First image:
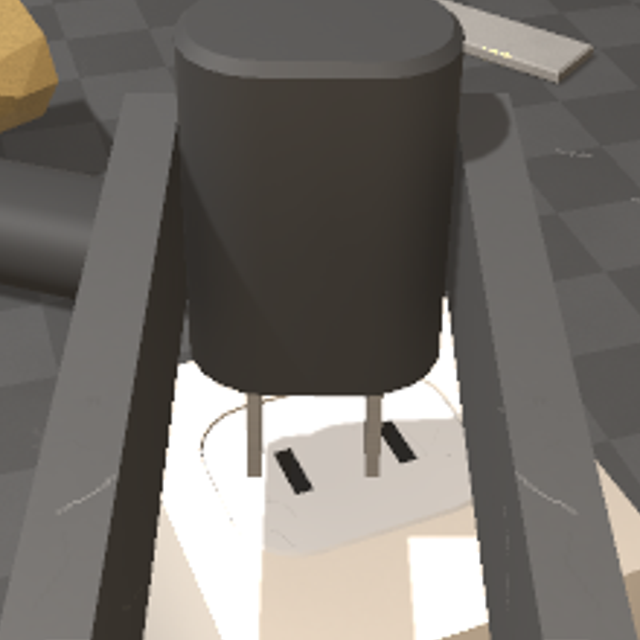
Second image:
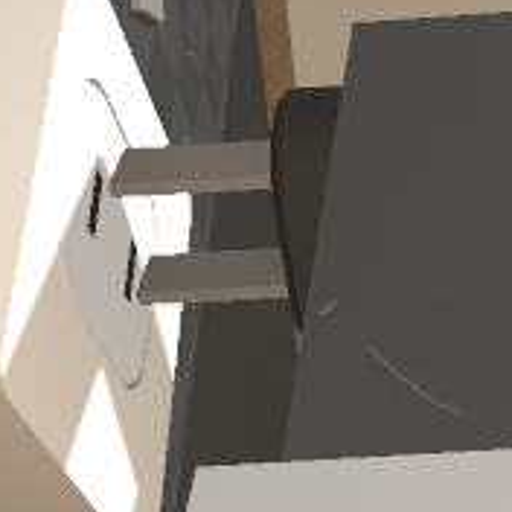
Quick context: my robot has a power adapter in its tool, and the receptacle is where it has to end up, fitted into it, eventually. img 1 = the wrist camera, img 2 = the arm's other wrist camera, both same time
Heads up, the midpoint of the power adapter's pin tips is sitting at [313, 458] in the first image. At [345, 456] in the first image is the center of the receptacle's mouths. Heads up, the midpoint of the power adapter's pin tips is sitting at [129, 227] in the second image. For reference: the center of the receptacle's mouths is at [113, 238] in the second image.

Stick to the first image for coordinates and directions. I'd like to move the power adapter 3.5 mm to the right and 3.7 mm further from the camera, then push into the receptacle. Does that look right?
No. Turn the power adapter 23° anticlockwise, as seen from its rear end. Then make that move, and slide it straight in.

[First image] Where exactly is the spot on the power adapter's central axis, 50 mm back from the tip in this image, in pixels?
[319, 53]

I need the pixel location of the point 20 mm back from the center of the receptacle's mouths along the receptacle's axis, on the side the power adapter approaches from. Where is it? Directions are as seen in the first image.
[349, 317]

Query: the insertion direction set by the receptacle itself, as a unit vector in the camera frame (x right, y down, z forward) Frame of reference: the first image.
[-0.01, 0.83, 0.56]

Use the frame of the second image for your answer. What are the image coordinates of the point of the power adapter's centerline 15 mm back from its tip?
[282, 219]

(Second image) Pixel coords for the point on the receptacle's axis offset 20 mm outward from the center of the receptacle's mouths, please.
[310, 227]

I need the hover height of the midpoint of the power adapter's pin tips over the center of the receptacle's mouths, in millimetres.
3.1 mm

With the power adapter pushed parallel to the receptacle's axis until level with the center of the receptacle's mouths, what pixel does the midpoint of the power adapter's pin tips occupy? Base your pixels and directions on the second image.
[97, 229]

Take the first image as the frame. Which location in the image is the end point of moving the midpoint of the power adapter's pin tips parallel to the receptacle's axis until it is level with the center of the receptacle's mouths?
[313, 479]

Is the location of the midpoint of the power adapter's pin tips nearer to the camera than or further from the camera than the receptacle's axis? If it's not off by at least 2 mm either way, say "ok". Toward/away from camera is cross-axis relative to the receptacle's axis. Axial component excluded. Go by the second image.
nearer

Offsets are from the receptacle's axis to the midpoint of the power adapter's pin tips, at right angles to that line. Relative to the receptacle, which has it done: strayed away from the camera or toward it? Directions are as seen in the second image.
toward
